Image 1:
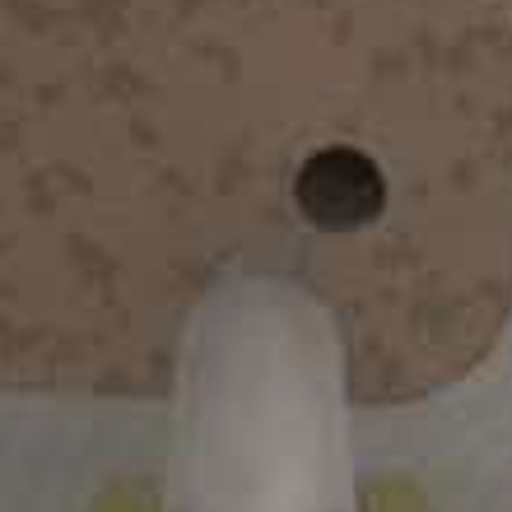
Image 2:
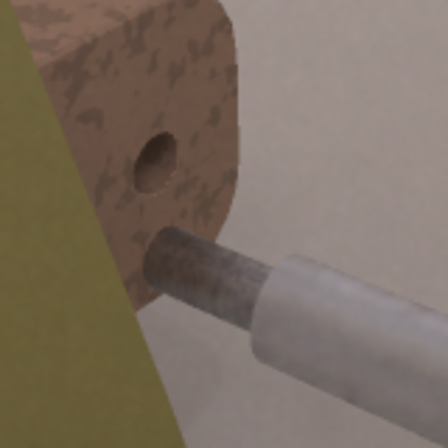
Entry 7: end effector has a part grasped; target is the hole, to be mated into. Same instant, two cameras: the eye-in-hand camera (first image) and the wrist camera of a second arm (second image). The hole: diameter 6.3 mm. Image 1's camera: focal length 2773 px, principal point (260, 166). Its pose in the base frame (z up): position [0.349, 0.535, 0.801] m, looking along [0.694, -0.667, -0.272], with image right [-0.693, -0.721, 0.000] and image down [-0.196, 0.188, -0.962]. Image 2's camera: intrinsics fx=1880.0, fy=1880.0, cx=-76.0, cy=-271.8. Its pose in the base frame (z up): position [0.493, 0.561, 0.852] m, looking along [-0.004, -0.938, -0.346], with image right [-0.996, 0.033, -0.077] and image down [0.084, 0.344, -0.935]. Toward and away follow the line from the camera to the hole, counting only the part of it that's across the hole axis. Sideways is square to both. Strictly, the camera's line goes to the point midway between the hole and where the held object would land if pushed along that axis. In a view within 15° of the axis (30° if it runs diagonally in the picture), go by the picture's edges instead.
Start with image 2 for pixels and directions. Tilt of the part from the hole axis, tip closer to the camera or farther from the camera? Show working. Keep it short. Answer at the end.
Tip at (161, 256)
20 mm back along its center line: (352, 339)
If it were straight, that would be at (334, 355)
The difference has a component of 11.2 px farther from the camera
At about 5.93 px/mm, that's 11.2 / 5.93 = 1.9 mm
Its rear end leans asin(1.9 / 20) = 5° that way, so its tip points closer to the camera
Final answer: closer
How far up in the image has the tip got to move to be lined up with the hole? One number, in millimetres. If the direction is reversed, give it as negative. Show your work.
Tip at (161, 256), hole at (156, 164)
Gap along the axis ≈ 4.7 mm
Pushed straight in, it lands at (124, 234)
Its miss has a component of 77.3 px down in the image
Scale that way ≈ 10.67 px/mm
Offset = 77.3 / 10.67 = 7.2 mm
Final answer: 7.2
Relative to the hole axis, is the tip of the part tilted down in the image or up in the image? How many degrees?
down, 5 degrees
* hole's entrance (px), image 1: (340, 191)
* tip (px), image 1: (260, 288)
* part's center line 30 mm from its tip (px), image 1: (260, 457)
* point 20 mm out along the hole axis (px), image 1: (305, 283)
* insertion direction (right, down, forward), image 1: [0.13, -0.27, 0.95]
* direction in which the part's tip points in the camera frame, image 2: [-0.74, -0.18, 0.65]
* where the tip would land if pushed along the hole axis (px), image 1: (269, 266)
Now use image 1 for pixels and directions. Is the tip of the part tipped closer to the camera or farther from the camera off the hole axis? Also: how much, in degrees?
farther, 3 degrees
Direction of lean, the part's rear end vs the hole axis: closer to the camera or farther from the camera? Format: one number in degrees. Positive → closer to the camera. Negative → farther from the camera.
3
